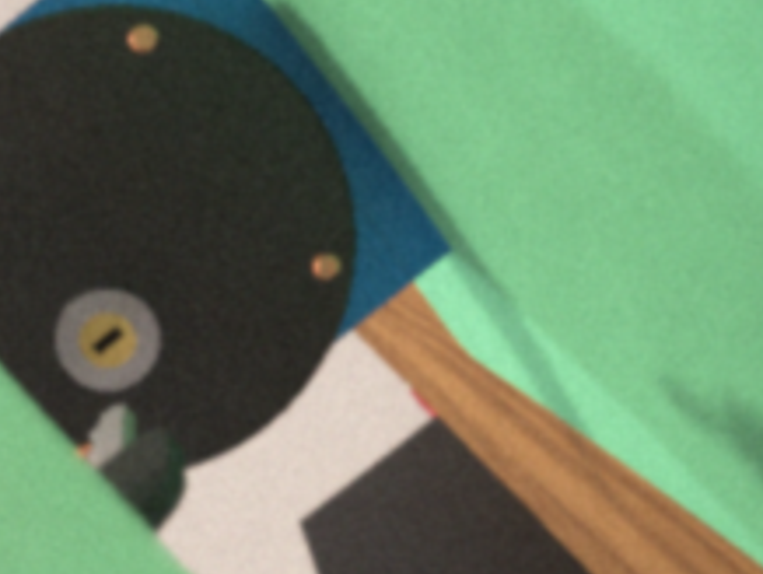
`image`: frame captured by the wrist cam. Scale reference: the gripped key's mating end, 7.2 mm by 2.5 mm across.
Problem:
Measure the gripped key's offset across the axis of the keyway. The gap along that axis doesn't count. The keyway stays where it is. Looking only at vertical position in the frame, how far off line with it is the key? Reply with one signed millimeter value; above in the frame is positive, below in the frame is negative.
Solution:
+6.1 mm
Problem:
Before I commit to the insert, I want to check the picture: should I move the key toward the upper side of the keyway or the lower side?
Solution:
Move it toward the lower side in the picture.
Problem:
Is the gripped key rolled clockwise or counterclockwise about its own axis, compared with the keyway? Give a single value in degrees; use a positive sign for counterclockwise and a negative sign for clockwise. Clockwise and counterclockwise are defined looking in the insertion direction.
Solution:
0
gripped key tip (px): (112, 417)
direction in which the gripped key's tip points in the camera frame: [-0.04, -0.32, 0.95]
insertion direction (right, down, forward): [-0.07, -0.30, 0.95]
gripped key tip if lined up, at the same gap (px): (104, 453)
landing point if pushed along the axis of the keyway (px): (112, 314)
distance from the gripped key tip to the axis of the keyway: 6.3 mm
